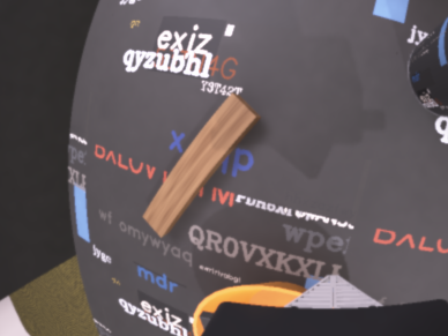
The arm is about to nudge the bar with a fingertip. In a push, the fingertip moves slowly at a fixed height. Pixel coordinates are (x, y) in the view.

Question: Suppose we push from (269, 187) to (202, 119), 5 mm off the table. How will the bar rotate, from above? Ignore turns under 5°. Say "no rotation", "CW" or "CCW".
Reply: CCW
